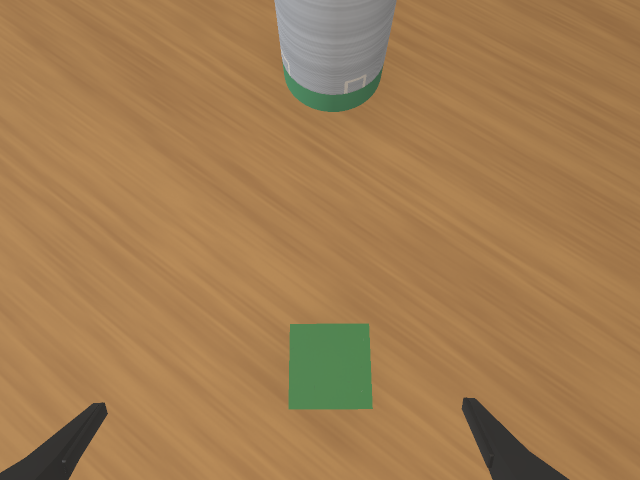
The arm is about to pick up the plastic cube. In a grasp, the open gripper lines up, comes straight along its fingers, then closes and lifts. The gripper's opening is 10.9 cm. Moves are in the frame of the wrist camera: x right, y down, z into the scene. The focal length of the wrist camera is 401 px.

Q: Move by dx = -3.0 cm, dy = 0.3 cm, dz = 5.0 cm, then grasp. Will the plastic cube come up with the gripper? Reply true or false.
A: false
